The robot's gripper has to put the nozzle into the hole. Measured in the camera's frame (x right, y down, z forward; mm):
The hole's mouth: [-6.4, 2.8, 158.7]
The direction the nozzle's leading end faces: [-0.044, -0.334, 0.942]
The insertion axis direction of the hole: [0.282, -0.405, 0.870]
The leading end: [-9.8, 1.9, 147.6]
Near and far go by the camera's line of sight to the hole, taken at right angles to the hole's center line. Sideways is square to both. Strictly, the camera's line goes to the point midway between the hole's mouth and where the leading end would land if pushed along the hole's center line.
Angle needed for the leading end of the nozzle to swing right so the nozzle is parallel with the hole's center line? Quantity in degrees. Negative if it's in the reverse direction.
12.1

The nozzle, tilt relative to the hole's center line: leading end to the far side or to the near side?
far side

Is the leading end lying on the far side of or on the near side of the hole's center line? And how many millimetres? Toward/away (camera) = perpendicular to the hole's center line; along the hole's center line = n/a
near side, 4 mm

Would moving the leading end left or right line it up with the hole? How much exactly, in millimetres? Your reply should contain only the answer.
right, 4 mm
